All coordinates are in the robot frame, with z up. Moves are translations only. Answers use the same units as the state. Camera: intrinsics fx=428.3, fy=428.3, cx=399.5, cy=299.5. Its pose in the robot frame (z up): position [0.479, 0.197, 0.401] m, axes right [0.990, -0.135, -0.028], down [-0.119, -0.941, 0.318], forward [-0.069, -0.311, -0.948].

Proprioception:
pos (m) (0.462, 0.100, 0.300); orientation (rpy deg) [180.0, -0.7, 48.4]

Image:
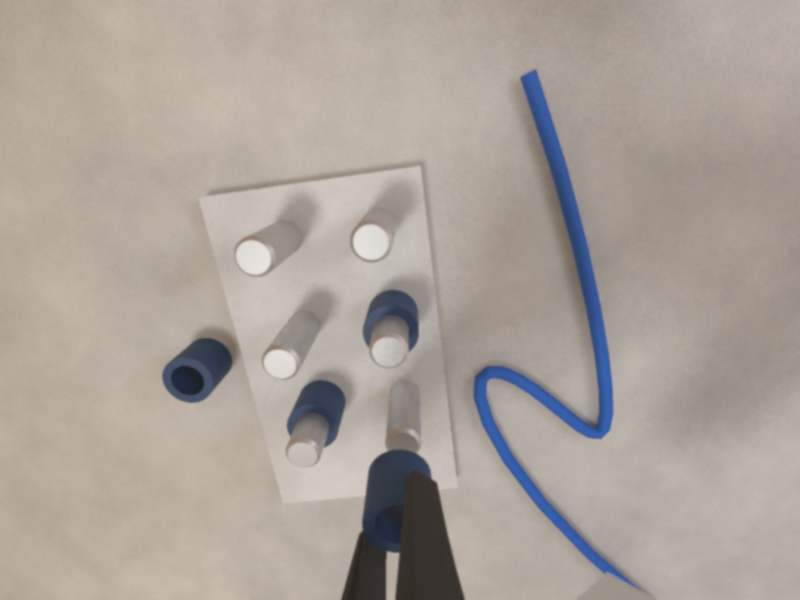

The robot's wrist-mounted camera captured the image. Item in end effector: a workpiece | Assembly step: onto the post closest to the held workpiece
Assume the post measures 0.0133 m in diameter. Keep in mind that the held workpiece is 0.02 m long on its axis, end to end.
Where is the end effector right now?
(0.462, 0.100, 0.300)
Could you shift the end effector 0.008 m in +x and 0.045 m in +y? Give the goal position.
(0.470, 0.145, 0.300)
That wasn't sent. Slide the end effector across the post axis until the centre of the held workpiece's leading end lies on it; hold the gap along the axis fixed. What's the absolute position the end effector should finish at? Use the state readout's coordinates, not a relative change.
(0.463, 0.101, 0.300)
